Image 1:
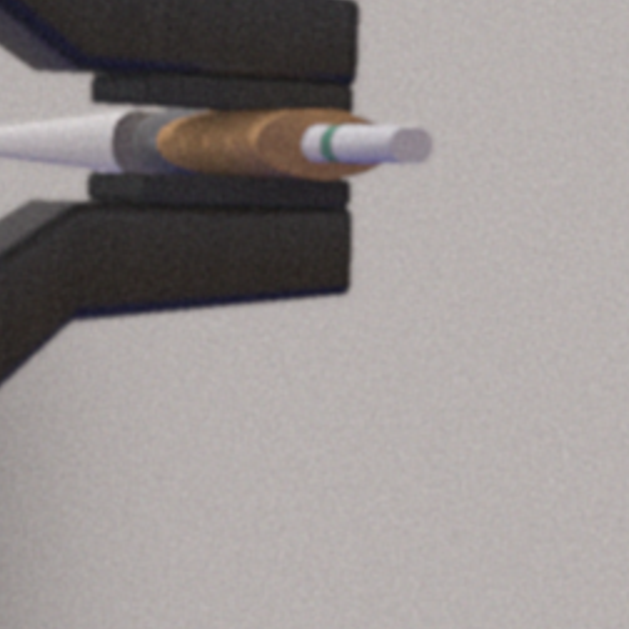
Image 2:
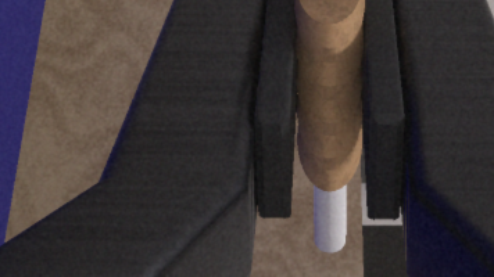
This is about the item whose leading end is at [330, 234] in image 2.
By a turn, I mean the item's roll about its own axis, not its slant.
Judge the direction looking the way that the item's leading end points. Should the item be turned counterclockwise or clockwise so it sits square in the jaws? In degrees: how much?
0.0 deg
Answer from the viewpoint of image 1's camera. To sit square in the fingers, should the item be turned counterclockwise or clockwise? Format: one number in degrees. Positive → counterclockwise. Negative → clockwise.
0.0
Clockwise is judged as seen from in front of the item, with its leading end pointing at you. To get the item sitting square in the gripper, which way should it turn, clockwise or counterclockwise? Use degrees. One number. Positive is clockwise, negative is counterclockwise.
0.0
